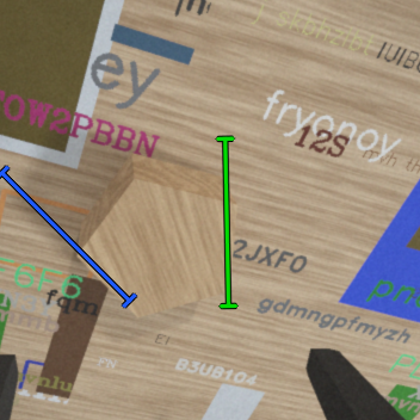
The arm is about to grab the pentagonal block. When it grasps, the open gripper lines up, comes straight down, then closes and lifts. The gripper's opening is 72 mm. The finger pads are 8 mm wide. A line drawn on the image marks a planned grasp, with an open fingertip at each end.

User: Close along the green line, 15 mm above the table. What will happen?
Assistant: It's held firmly, and lifts cleanly.
